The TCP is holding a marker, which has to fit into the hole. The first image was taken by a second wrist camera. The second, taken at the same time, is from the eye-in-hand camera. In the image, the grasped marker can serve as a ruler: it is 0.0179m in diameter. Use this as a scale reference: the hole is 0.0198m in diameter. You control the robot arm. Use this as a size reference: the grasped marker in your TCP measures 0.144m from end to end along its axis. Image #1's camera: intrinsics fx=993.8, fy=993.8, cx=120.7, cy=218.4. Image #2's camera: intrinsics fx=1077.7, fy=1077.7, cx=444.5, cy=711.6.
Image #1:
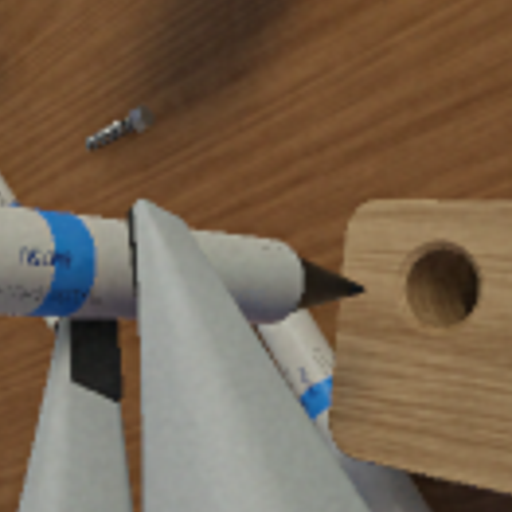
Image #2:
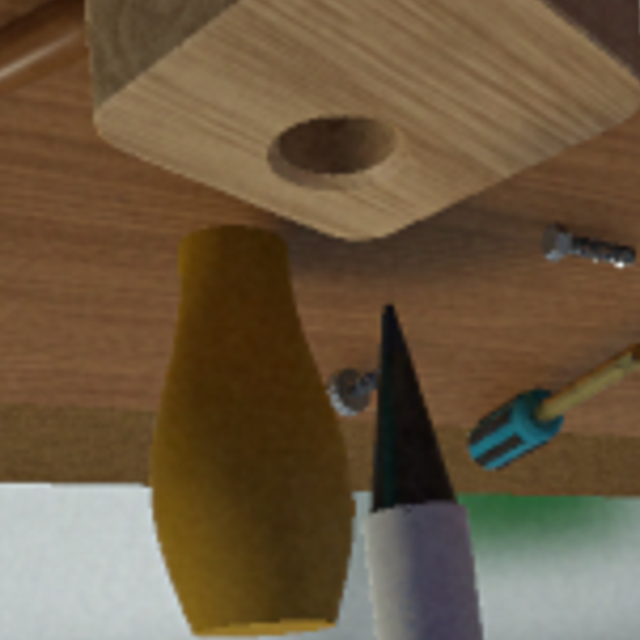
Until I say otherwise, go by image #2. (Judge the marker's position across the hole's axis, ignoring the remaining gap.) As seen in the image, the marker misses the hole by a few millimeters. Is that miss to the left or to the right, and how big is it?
To the right, 6.1 mm
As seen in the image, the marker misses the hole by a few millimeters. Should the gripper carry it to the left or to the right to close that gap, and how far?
To the left, 6.1 mm
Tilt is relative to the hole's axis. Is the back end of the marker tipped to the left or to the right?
right
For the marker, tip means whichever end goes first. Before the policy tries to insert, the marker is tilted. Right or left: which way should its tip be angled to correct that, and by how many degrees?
Right, 2 degrees
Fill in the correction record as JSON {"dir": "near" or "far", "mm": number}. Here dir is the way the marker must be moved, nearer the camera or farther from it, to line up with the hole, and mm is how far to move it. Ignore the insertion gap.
{"dir": "near", "mm": 2.8}
